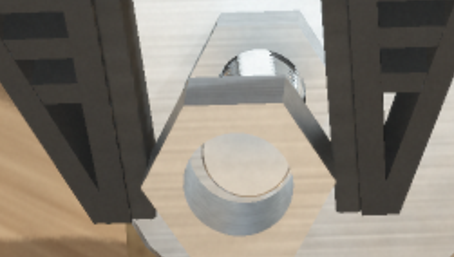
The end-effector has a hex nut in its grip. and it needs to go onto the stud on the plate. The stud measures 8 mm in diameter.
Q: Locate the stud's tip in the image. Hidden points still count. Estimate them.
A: x=247, y=153

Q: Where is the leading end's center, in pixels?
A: x=243, y=153

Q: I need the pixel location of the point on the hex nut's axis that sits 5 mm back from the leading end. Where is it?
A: x=239, y=176

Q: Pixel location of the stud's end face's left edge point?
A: x=201, y=153

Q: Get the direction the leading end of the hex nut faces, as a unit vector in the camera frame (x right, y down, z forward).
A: [-0.02, -0.45, 0.89]

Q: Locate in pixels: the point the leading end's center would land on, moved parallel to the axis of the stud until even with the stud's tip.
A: x=251, y=115

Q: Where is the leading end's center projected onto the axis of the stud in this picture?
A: x=238, y=192

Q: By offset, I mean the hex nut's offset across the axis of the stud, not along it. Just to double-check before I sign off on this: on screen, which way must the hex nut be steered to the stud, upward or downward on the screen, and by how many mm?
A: Downward, 3.2 mm

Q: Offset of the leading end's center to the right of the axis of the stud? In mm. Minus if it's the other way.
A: 0.5

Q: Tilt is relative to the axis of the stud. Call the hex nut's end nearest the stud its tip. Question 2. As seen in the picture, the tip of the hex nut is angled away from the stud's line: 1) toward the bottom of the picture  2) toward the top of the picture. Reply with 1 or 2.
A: 2
